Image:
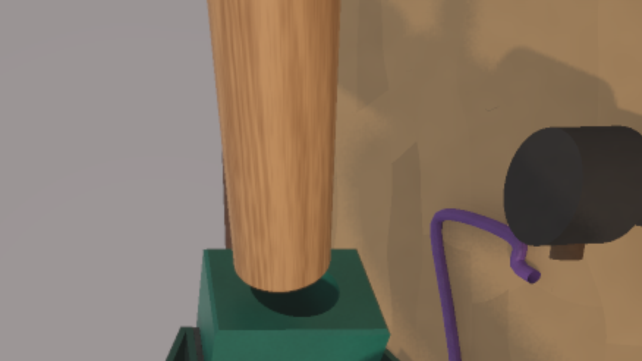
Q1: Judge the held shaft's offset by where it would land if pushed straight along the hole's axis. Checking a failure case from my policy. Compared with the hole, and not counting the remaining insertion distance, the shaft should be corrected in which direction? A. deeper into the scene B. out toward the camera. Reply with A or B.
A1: A
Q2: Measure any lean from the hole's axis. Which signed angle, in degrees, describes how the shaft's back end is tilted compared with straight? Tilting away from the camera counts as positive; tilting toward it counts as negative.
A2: -4°
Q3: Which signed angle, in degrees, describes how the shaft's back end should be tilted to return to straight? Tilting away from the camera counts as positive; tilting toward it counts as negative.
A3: +4°
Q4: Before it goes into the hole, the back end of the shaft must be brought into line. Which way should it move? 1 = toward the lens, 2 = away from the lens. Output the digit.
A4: 2
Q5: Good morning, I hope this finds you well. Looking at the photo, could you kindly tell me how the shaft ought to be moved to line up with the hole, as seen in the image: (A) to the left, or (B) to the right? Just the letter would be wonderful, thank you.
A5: B
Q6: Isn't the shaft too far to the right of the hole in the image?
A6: No
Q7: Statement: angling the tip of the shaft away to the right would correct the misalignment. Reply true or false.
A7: false
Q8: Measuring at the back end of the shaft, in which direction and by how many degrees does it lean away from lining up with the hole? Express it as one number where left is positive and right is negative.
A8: +10°
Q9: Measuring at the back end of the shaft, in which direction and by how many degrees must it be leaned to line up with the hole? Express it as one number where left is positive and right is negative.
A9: -10°
